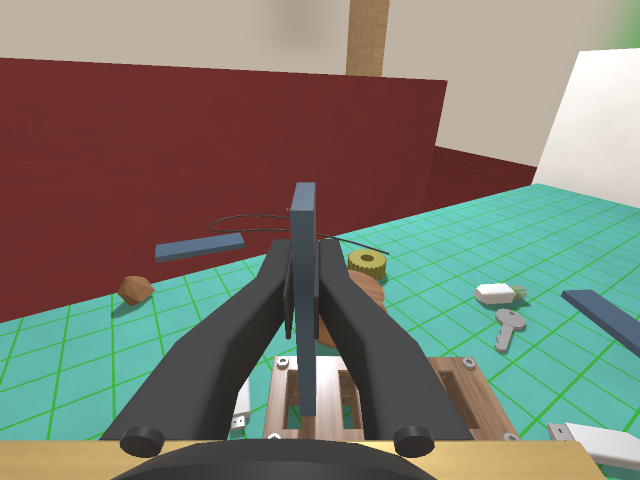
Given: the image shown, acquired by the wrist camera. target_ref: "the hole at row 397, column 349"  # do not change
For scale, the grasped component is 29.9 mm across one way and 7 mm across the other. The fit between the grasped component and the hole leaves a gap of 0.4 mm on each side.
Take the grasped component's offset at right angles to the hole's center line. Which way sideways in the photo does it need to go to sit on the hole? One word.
right
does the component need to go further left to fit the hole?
no
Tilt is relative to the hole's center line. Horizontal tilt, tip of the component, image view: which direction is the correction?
Left
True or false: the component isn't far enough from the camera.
True
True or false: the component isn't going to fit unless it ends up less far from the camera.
False
